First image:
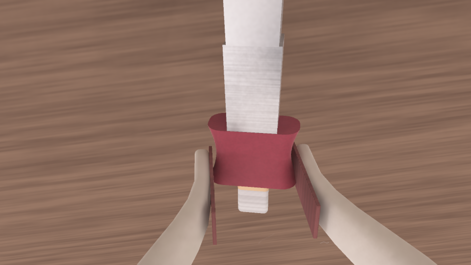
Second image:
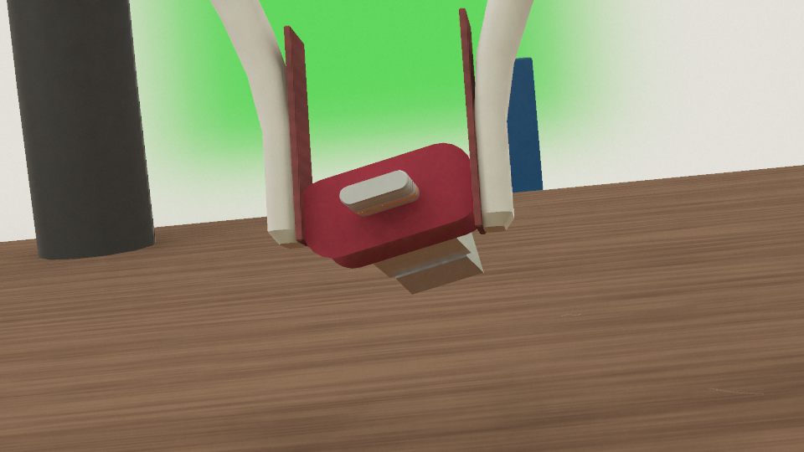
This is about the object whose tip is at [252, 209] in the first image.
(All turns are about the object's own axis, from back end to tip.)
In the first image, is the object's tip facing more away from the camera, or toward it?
away
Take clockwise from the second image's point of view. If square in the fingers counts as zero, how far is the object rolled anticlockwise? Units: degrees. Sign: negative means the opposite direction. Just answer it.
+13
